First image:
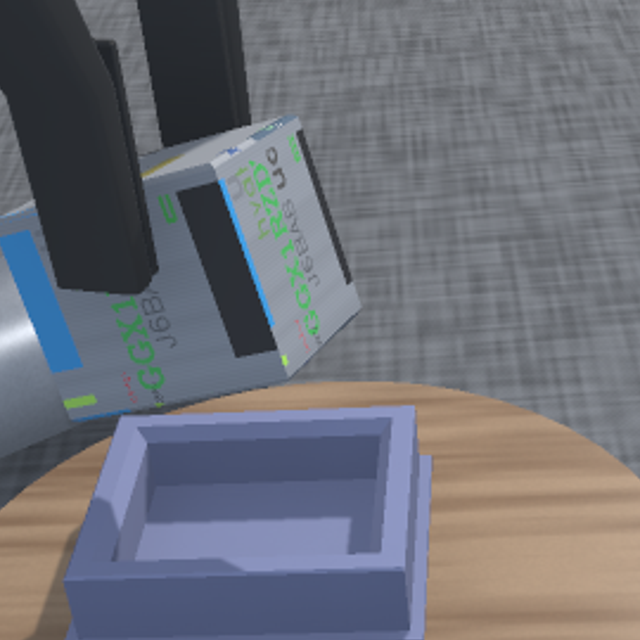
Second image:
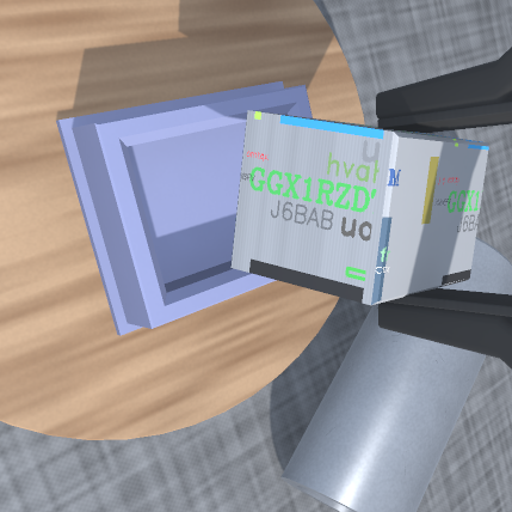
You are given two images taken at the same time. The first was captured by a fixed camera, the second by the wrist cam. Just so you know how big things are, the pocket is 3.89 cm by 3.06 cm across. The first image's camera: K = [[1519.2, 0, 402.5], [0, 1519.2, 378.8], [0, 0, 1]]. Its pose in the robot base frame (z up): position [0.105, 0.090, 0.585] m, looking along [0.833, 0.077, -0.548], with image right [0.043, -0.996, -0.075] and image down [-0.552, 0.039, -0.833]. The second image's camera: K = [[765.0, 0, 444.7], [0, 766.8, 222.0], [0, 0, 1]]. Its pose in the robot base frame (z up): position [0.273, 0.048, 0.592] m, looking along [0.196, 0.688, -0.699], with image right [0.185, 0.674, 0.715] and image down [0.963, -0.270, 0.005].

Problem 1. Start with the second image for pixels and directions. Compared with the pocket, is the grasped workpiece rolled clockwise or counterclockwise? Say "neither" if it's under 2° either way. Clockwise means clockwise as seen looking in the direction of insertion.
Clockwise
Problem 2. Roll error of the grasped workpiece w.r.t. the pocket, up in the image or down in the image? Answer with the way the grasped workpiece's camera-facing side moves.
Up
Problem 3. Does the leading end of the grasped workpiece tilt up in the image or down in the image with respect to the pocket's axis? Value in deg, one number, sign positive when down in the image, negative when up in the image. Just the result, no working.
-11
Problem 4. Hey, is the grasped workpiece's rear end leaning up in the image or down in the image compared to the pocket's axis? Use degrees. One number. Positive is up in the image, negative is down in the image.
-11
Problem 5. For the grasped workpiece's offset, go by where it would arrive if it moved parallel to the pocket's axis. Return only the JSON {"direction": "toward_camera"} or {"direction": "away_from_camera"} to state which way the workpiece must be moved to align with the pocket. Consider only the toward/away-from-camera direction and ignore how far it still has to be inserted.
{"direction": "toward_camera"}
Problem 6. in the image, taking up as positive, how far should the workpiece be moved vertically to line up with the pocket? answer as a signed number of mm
-1.2 mm
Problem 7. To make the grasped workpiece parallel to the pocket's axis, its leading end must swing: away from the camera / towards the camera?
Away
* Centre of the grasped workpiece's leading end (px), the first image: [220, 366]
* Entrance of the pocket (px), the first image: [250, 485]
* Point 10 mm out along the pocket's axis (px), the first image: [241, 433]
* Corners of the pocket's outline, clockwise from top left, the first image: [145, 433], [379, 424], [368, 544], [107, 552]
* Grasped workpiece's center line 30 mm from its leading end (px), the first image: [149, 173]
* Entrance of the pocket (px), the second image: [235, 197]
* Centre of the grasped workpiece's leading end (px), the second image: [300, 188]
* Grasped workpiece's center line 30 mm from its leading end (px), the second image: [433, 215]
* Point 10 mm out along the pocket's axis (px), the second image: [260, 196]
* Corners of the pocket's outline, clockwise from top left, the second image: [131, 145], [292, 112], [321, 239], [171, 293]
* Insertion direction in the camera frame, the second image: [-0.72, -0.01, 0.70]
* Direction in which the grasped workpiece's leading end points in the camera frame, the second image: [-0.88, -0.18, 0.44]
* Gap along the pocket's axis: 22.9 mm
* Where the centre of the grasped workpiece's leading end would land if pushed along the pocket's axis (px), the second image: [239, 191]
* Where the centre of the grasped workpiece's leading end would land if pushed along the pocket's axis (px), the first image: [241, 489]
